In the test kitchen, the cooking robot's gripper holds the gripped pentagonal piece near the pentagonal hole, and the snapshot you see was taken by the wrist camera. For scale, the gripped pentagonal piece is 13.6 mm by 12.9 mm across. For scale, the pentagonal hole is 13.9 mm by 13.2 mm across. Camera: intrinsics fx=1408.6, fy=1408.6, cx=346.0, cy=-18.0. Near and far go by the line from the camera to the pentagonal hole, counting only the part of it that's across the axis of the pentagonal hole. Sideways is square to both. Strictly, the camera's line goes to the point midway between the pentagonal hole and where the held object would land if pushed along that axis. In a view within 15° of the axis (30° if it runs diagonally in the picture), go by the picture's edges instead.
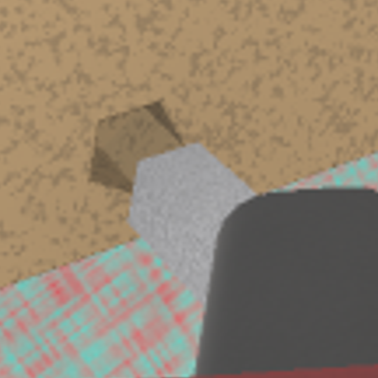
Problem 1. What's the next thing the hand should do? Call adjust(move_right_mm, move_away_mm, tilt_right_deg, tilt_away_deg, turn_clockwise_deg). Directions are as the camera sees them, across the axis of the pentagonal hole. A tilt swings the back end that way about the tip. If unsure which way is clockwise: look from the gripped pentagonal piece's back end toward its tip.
adjust(0.0, -3.3, -2, 1, -1)
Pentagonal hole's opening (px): [137, 152]
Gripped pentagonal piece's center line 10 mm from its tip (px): [202, 219]
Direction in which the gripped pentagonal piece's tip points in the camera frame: [-0.50, -0.27, 0.82]
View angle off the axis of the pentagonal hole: 33°
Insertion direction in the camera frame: [-0.49, -0.31, 0.82]
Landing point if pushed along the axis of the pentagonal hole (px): [151, 167]
